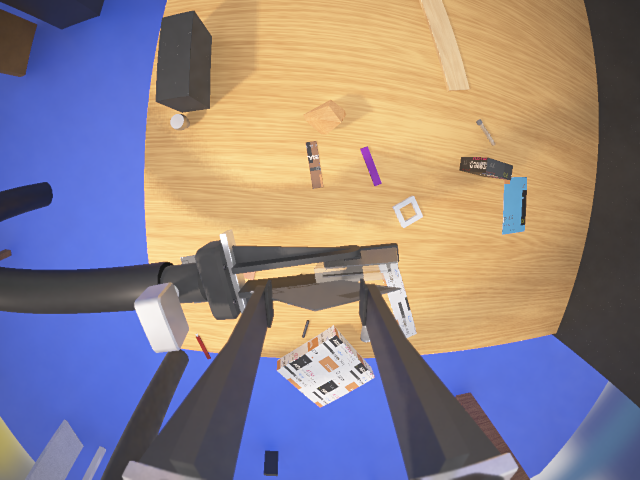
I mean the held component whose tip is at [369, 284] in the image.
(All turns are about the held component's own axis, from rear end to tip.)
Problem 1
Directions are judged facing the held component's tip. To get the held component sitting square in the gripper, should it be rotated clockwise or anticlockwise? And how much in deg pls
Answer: 3.5° clockwise

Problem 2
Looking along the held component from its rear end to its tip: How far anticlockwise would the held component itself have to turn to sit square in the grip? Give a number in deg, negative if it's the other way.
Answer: 3.5

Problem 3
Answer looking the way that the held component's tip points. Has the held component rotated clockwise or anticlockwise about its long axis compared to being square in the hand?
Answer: clockwise

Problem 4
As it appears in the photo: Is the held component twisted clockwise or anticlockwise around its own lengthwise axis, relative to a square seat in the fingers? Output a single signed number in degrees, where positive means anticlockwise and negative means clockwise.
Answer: -3.5
